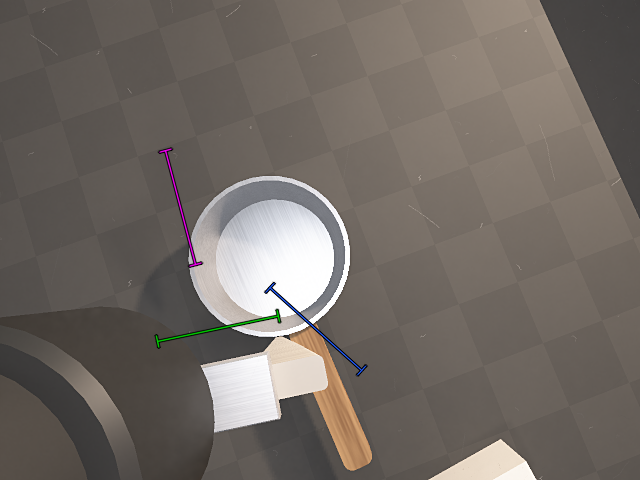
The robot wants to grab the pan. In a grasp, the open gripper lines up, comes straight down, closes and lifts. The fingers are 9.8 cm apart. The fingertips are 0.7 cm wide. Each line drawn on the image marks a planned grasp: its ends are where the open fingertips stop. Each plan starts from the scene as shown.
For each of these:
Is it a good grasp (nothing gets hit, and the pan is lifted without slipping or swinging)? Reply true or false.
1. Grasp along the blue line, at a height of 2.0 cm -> false
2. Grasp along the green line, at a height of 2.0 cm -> false
